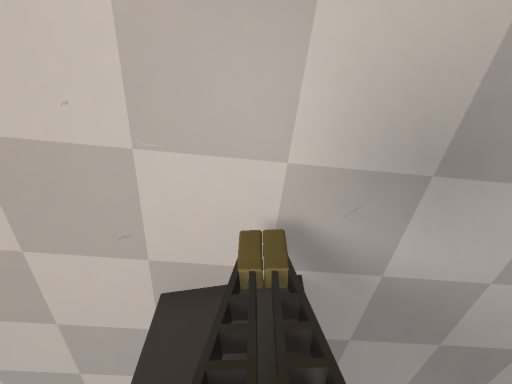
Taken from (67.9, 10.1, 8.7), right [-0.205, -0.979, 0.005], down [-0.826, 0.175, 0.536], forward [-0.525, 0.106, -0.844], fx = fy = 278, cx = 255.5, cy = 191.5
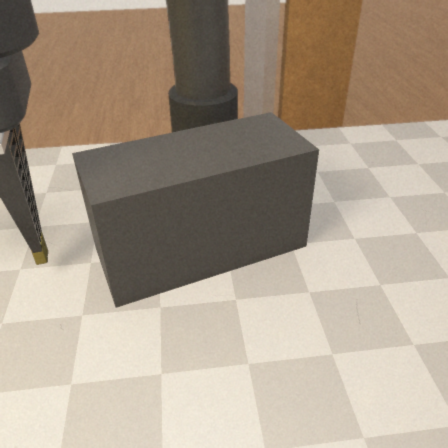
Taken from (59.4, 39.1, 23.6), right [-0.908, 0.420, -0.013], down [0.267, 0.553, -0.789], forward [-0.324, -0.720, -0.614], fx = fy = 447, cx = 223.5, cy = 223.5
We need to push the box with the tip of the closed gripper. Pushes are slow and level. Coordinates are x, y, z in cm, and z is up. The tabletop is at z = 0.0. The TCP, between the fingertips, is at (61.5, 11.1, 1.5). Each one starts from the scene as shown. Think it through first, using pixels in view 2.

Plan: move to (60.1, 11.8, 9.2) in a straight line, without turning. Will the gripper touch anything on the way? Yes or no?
Path of the gripper's tip: (42, 257) to (35, 167)
Height above the table: 1.5 cm to 9.2 cm
Nothing is in the way.
Answer: No

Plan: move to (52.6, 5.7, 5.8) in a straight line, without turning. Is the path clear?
Path of the gripper's tip: (42, 257) to (133, 148)
Height above the table: 1.5 cm to 5.8 cm
After 4.5 cm, a finger hits the box at (72, 153).
Answer: No

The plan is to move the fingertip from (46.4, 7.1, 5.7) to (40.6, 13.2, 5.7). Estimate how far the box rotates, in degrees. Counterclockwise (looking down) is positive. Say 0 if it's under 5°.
Center of mass: (198, 203)
Path: (207, 140) to (305, 158)
Looking along the push, its line passes 7.0 cm left of the center of mass.
Pushing on the left turns it clockwise.
Answer: -19
